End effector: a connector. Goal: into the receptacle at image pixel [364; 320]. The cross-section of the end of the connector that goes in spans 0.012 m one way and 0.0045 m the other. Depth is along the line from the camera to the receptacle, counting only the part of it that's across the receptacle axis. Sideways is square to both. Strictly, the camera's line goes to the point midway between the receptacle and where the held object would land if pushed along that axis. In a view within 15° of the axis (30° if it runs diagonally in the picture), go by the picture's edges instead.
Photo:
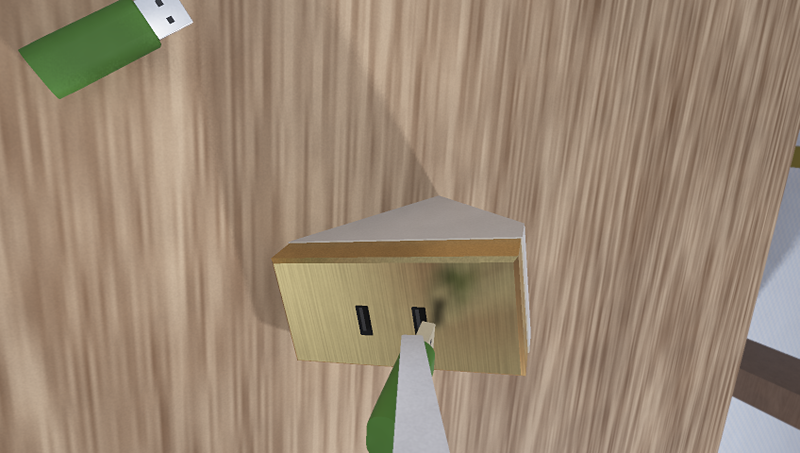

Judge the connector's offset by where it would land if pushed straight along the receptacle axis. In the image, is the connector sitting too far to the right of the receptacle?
Yes

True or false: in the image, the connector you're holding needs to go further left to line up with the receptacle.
True

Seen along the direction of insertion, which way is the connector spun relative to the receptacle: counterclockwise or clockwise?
It's spun clockwise.

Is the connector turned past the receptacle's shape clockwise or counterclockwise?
clockwise

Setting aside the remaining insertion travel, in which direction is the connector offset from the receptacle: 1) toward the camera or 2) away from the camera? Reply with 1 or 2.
1

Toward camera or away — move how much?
13.0 mm away from the camera.
